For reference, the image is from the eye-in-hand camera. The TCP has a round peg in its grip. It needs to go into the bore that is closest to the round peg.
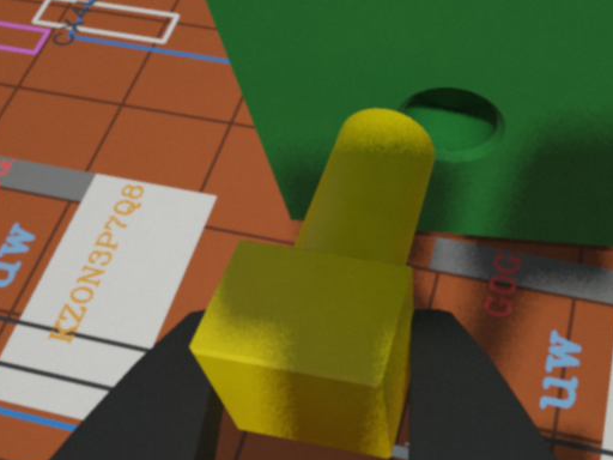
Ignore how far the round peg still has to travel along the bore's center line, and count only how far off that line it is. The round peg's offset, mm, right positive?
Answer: -10.4 mm

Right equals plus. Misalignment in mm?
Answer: -10.4 mm

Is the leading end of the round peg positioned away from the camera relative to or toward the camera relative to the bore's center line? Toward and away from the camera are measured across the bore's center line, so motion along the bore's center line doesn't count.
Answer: toward

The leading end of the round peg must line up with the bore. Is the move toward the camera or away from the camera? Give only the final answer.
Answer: away

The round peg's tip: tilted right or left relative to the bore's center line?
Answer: right

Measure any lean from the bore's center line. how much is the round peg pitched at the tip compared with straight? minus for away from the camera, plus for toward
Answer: -9°

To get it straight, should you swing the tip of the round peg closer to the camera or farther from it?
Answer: closer
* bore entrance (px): (449,127)
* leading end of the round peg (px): (386,148)
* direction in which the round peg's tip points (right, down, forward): [0.21, -0.81, 0.54]

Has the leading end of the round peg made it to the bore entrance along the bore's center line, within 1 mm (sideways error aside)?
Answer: no
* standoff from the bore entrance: 10.9 mm
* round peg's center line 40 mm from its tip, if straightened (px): (349,373)
